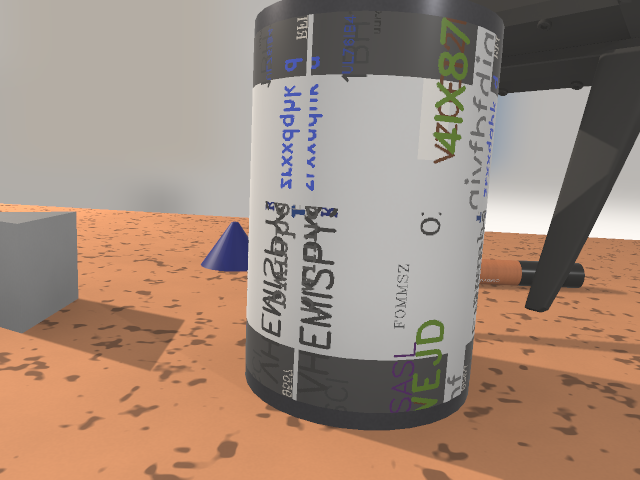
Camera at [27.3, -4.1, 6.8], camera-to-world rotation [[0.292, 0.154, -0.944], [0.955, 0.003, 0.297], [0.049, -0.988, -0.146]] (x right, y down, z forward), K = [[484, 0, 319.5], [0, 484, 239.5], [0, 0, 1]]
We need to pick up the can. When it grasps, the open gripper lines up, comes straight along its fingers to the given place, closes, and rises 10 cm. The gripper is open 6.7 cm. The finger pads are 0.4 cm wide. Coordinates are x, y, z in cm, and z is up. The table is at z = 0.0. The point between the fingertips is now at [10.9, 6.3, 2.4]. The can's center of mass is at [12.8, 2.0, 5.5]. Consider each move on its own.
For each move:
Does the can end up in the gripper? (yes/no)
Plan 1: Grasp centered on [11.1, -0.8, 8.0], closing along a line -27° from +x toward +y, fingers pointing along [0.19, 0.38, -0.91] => no
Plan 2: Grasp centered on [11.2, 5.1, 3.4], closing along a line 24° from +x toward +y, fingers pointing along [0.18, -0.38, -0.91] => no
